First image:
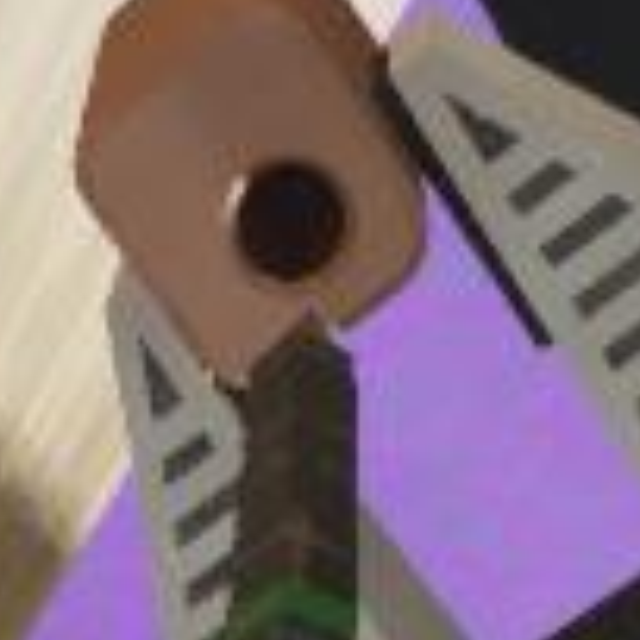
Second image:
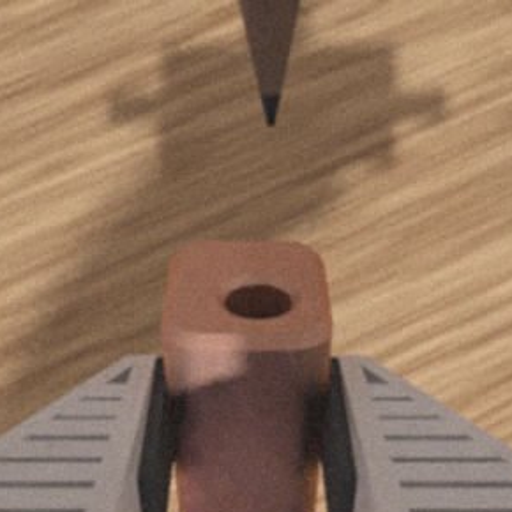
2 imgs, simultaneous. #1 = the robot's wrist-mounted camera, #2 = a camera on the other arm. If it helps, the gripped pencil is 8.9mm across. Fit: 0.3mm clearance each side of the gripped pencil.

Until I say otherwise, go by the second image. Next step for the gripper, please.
Move the gripped pencil 1.2 mm left and 0.8 mm away from the camera. Then push it straight in.
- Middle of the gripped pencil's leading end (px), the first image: x=307, y=314
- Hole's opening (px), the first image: x=289, y=227
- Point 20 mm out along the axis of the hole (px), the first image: x=289, y=301
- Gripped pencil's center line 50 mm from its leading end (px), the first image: x=295, y=586
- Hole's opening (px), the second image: x=258, y=295
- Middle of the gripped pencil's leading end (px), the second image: x=270, y=125
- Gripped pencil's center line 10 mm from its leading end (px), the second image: x=269, y=32
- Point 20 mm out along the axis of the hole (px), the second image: x=260, y=154
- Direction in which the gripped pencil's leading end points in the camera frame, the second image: [0.03, 0.73, 0.69]
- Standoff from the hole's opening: 23.7 mm
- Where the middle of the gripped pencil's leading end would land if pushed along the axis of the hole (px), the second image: x=267, y=298
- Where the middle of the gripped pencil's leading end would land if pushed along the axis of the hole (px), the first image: x=306, y=225
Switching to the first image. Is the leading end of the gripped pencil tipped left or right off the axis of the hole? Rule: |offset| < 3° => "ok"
ok
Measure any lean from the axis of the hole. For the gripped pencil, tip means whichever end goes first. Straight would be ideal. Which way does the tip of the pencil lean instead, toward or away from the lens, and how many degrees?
Toward the lens, 2°
